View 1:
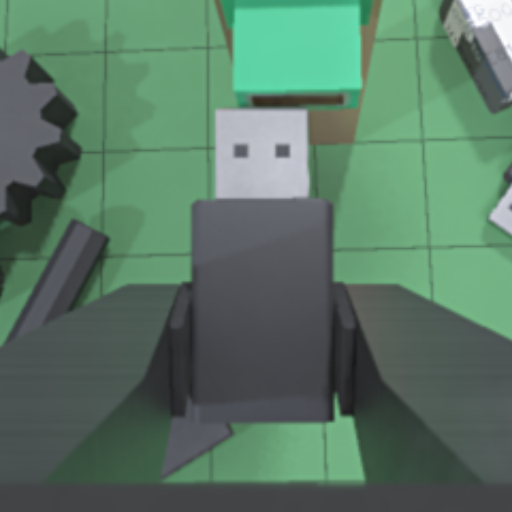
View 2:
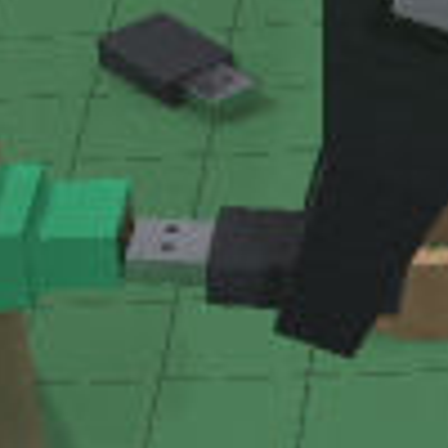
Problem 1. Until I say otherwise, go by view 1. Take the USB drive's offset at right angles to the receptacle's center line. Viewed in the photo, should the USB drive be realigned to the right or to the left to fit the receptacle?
Right

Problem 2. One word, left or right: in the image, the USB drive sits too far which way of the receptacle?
left

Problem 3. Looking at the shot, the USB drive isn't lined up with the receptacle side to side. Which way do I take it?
Right

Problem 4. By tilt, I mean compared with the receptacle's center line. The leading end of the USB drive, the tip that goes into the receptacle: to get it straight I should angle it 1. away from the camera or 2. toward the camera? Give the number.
1

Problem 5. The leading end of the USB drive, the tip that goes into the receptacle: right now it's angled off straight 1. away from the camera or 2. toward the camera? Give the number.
2
